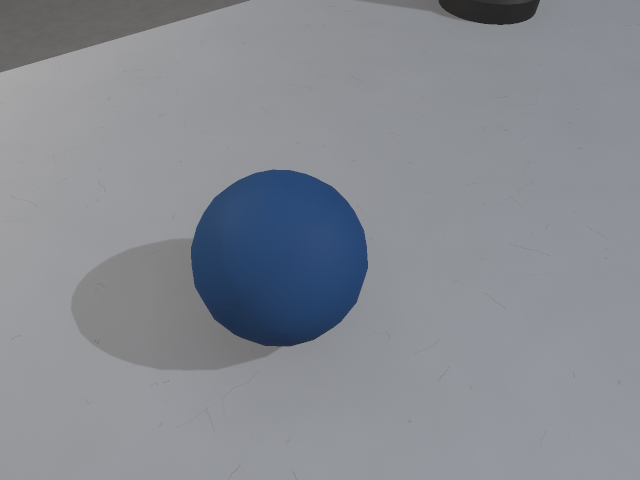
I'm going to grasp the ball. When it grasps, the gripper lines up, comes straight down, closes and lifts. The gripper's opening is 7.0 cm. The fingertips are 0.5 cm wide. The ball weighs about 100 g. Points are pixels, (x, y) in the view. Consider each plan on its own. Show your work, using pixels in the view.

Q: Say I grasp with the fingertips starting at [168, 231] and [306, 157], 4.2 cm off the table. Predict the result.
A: Way in: clear.
The fingers overlap it by 0.6 cm from their tips.
They meet a corner or a slope.
That's too steep for friction to hold.
Answer: It slips out as the fingers close.

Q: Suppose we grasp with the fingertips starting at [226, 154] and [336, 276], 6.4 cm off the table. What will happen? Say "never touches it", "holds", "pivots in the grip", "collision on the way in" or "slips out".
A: Way in: clear.
The fingers overlap it by 0.5 cm from their tips.
They meet a corner or a slope.
That's too steep for friction to hold.
Answer: slips out
